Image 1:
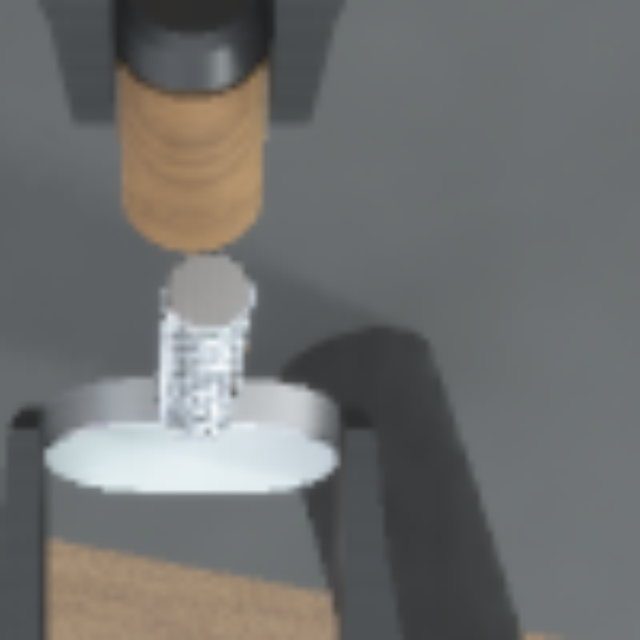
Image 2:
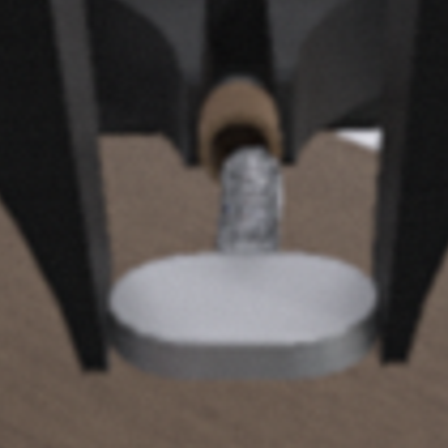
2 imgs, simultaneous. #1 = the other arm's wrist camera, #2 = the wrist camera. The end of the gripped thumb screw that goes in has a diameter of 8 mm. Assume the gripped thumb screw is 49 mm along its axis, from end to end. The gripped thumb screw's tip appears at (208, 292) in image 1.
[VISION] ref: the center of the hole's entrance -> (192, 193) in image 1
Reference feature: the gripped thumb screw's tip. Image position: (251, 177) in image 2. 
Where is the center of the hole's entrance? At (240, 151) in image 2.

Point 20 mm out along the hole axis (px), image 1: (192, 319)
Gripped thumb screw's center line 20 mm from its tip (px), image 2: (247, 242)
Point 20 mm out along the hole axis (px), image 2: (240, 187)
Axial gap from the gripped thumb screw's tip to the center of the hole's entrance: 15.2 mm
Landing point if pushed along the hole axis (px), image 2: (250, 150)
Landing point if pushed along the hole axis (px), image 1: (209, 195)
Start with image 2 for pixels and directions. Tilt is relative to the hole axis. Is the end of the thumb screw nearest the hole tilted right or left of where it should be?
right
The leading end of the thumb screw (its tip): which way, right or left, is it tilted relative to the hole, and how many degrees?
Right, 2°
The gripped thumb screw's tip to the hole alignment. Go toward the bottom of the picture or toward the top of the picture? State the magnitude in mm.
0.2 mm down
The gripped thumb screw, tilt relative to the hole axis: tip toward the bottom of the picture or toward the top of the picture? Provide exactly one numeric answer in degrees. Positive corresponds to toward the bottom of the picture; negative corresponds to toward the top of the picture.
-9
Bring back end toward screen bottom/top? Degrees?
Toward screen top, 9°
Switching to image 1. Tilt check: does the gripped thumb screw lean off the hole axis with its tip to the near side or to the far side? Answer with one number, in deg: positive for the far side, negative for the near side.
-9
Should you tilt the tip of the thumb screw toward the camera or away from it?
away
